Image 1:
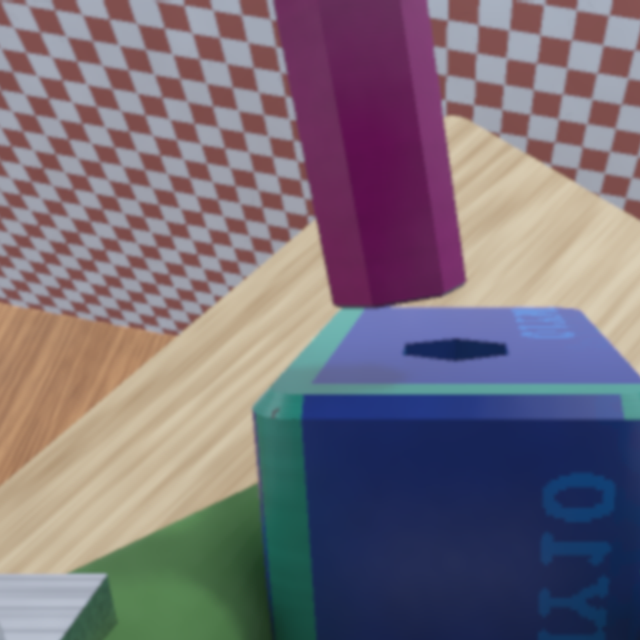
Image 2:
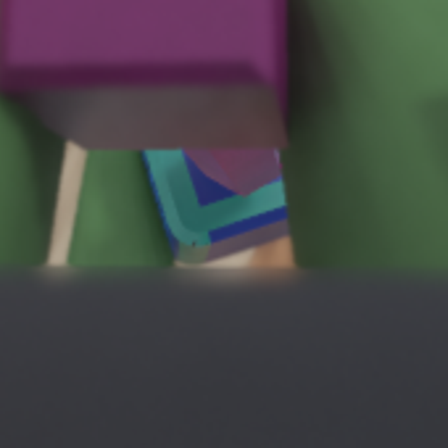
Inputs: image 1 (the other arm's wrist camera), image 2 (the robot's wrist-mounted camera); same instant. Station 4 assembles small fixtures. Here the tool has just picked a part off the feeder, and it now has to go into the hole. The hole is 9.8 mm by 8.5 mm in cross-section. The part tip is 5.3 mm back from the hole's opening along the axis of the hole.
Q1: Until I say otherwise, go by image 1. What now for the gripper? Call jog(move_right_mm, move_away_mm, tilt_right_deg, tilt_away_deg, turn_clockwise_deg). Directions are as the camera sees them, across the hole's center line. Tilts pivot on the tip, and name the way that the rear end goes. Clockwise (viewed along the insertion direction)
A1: jog(4.0, 8.7, 8, -1, -19)
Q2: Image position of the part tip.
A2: [401, 297]
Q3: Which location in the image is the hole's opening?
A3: [455, 349]
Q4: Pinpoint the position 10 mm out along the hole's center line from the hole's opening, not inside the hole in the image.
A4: [455, 220]
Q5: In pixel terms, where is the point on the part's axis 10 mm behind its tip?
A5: [375, 143]
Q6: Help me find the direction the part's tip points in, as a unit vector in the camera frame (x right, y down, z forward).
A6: [0.15, 0.93, 0.33]
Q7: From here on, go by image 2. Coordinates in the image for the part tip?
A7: [244, 153]
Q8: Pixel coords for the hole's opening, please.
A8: [246, 80]
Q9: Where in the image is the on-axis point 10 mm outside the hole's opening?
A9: [252, 57]
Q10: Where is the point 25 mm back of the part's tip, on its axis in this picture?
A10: [222, 113]
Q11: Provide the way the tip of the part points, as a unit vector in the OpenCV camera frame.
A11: [0.13, 0.32, 0.94]
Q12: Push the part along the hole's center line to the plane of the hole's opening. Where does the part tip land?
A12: [241, 161]
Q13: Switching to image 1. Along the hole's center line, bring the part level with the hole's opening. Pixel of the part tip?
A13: [403, 373]
